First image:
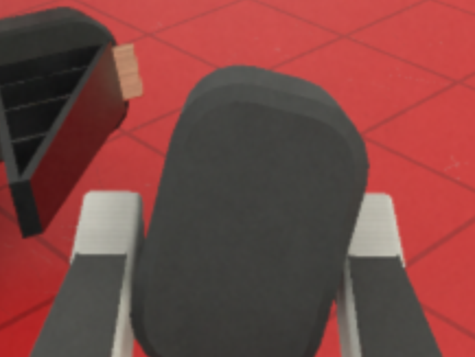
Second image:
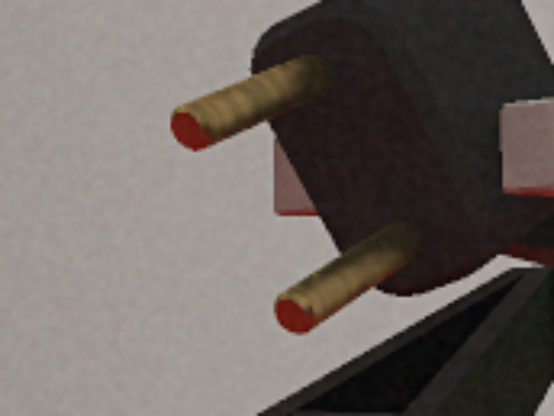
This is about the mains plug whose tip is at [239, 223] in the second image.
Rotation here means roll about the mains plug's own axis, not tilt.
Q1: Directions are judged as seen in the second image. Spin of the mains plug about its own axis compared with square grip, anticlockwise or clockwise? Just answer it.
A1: Anticlockwise

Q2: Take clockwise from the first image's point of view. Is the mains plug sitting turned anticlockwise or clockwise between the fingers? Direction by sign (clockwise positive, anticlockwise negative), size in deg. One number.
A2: 14

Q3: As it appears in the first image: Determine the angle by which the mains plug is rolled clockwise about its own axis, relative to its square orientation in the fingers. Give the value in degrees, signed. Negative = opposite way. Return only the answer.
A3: 14

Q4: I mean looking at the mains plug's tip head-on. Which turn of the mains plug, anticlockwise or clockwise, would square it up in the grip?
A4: Clockwise
